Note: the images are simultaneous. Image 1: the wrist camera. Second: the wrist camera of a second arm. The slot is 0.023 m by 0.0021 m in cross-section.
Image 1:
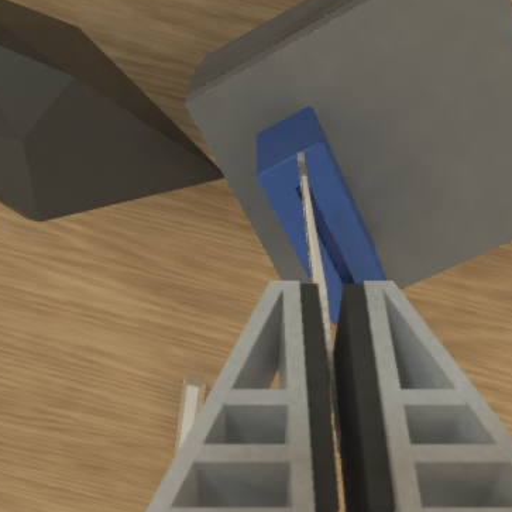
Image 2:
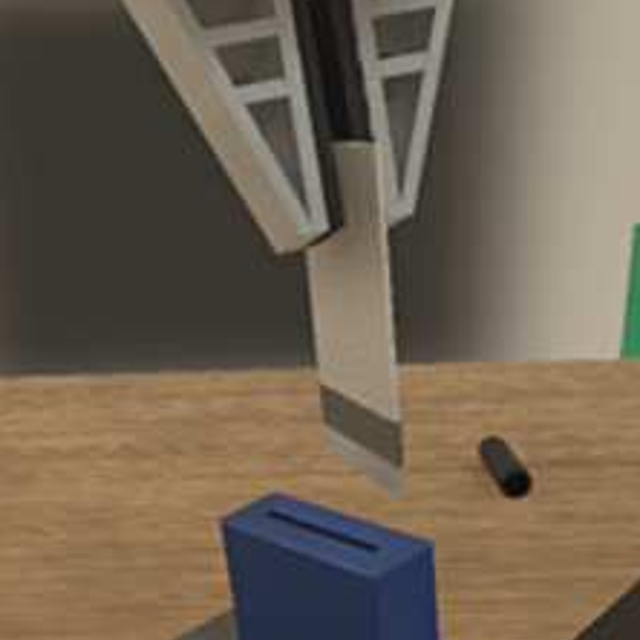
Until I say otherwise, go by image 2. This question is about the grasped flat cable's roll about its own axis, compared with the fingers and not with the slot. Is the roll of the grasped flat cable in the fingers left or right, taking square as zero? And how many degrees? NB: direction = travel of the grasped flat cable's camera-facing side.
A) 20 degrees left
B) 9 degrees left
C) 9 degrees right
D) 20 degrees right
C

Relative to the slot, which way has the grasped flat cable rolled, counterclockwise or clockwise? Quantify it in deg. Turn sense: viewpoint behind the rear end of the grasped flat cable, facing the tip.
Clockwise, 19 degrees

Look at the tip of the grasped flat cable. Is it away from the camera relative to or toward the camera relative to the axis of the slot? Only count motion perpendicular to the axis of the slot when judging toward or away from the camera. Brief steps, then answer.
Image 2: tip at (363, 471), slot at (320, 529)
Image 1: tip at (307, 221), slot at (328, 242)
Let g be the gap along the axis, d the offset away from image 2's camera, and s the offset to the right in image 2
s ≈ 6.9 mm
In image 2 it looks 7.0 mm out along the axis: 0.9 g + 0.43 d - 0.01 s = 7.0
In image 1 it looks -3.9 mm out along the axis: 0.42 g + 0.78 d - 0.47 s = -3.9
Solving: g = 11.1 mm, d = -6.8 mm
=> Toward
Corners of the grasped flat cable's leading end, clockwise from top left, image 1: (297, 153), (303, 152), (317, 282), (311, 283)
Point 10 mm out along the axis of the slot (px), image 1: (334, 267)
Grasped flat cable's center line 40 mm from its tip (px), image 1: (330, 367)
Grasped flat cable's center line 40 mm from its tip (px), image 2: (335, 159)
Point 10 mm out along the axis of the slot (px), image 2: (312, 465)
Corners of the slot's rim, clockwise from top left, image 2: (263, 513), (273, 508), (383, 545), (372, 551)
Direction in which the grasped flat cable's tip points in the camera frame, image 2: [0.15, 0.88, 0.46]
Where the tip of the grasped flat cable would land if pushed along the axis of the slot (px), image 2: (370, 544)
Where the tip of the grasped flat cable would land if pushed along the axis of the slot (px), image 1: (303, 196)
